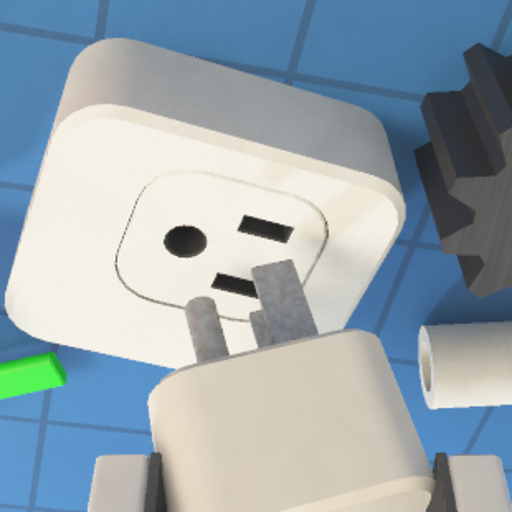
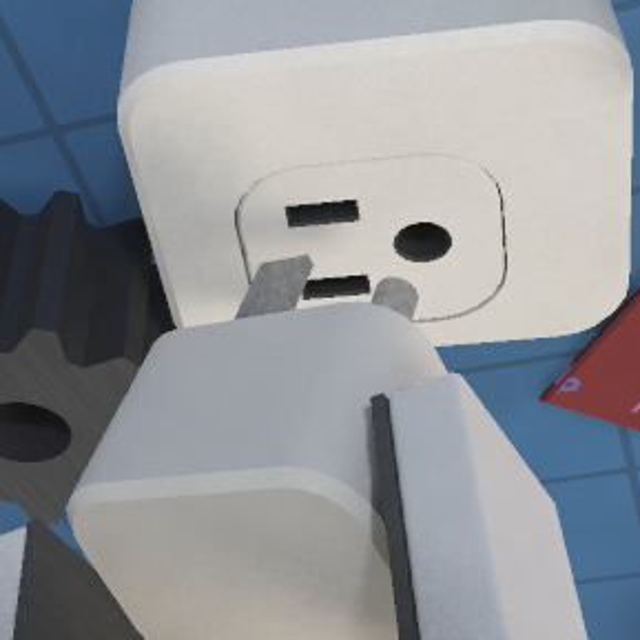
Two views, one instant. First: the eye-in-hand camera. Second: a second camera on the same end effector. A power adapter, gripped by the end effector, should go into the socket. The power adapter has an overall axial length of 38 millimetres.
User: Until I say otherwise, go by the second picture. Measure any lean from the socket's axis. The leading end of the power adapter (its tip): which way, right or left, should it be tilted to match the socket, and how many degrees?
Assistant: Left, 18°
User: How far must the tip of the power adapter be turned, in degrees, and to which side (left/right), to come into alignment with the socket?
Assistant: 18 degrees, left
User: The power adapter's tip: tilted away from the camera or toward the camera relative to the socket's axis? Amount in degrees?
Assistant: away, 7°
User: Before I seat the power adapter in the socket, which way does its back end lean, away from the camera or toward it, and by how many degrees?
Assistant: Toward the camera, by 7 degrees.
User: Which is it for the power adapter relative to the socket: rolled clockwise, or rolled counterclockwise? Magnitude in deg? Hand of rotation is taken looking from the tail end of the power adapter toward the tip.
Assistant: counterclockwise, 21°
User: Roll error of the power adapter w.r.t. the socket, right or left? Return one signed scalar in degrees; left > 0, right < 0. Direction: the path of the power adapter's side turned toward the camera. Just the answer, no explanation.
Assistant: +21
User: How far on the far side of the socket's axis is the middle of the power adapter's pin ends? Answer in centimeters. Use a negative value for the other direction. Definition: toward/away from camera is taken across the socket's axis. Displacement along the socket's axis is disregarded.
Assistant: -0.07
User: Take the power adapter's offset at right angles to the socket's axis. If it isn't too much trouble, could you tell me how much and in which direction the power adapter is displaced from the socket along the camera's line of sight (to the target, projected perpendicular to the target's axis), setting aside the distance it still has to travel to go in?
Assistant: 0.7 mm toward the camera
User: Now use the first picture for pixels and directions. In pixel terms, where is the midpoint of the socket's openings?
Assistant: [221, 250]
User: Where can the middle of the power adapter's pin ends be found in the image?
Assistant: [236, 294]
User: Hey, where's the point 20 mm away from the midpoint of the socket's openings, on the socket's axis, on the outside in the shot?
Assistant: [221, 347]
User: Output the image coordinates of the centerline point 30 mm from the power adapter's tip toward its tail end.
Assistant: [293, 487]
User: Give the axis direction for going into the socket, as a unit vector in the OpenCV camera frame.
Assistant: [-0.04, -0.56, 0.83]
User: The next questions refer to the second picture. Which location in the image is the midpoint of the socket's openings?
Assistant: [372, 247]
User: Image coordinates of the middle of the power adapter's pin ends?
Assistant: [351, 298]
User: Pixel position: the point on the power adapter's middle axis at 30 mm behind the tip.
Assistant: [268, 515]
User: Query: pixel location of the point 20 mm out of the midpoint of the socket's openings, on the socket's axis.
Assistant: [384, 391]
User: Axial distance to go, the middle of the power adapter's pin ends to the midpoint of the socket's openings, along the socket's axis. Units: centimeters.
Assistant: 0.80 cm
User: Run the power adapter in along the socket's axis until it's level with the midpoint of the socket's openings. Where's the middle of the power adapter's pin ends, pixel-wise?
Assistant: [348, 244]
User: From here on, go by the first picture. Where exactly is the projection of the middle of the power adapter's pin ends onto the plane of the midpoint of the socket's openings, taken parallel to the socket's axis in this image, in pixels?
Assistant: [235, 258]
